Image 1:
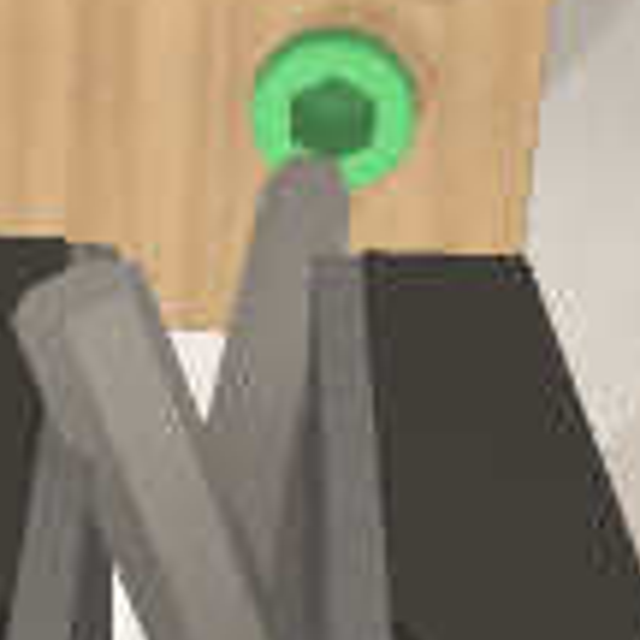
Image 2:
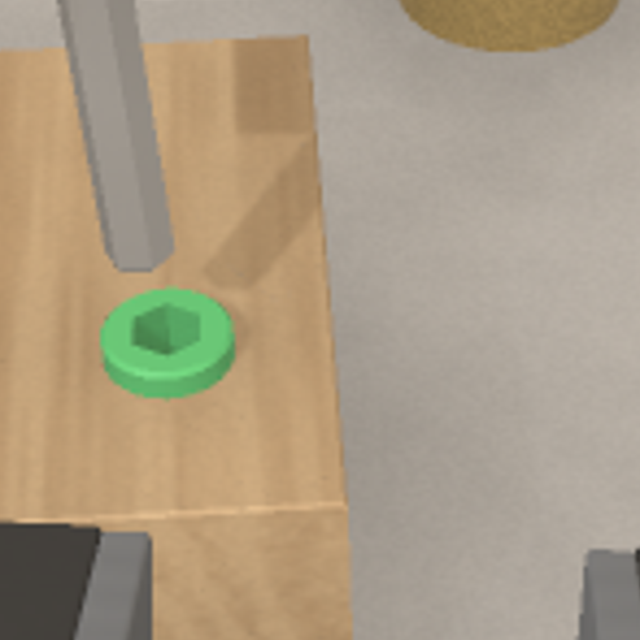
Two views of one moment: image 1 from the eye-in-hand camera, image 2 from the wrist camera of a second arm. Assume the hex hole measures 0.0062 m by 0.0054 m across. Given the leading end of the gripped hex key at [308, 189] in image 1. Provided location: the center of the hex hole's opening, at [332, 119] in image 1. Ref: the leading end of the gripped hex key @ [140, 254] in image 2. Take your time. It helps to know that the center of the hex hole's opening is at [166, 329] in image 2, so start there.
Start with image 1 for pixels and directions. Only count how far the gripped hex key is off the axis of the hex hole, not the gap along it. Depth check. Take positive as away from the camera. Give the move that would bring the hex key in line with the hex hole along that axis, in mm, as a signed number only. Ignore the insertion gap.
-0.8
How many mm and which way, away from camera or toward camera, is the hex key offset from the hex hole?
0.8 mm away from the camera.
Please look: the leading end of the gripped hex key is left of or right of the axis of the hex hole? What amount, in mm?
left, 1.3 mm
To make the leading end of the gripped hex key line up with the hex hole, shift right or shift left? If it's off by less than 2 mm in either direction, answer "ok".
ok
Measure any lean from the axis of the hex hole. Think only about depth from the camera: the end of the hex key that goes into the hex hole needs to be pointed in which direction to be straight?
Toward the camera
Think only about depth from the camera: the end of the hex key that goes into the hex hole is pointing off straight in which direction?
Away from the camera
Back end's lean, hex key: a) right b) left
b
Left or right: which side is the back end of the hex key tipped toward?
Left
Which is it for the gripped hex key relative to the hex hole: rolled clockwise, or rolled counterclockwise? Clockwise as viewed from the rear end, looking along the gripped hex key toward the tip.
counterclockwise
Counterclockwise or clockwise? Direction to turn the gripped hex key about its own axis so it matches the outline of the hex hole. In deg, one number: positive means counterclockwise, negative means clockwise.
-22
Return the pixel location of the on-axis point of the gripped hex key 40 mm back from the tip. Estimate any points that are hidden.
[239, 546]
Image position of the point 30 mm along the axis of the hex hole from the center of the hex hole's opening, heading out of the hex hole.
[323, 360]
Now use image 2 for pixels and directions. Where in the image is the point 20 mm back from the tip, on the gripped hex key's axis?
[100, 29]
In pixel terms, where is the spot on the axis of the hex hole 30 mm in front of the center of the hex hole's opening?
[131, 12]
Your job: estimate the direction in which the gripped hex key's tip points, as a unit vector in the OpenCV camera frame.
[0.07, 0.71, 0.71]
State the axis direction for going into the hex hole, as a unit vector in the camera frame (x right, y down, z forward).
[0.01, 0.67, 0.74]
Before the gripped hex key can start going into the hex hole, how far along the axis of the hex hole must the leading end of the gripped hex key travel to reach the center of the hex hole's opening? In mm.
8.6 mm
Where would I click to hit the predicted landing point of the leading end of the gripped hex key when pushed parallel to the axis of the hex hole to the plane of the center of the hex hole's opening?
[150, 337]
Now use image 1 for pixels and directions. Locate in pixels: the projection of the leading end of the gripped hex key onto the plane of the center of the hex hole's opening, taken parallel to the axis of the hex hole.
[312, 130]
